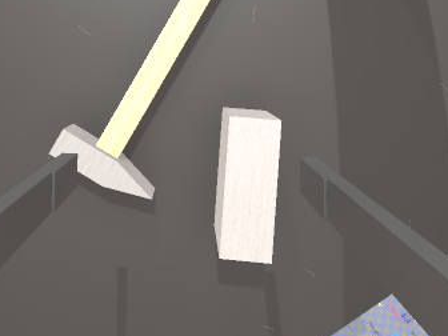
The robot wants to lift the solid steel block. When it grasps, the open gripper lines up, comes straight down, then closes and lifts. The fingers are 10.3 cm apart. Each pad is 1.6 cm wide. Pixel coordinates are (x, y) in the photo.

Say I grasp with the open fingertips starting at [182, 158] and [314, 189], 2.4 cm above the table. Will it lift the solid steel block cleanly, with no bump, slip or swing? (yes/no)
yes
